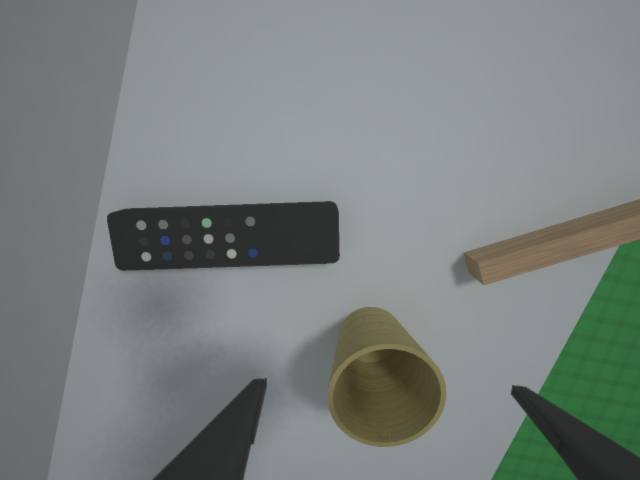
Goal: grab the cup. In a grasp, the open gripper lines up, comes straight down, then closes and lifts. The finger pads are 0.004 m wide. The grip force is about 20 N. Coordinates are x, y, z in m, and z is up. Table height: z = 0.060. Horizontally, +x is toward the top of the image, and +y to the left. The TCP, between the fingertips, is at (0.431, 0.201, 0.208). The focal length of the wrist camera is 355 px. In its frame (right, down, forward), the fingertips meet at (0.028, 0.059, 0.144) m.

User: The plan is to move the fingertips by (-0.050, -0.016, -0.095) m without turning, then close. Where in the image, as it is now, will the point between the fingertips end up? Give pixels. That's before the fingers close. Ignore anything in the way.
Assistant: (382, 362)

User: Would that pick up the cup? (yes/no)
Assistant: yes

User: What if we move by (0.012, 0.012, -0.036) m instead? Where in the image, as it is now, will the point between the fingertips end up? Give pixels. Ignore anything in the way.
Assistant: (351, 318)

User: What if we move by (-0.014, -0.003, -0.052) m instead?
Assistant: (376, 349)
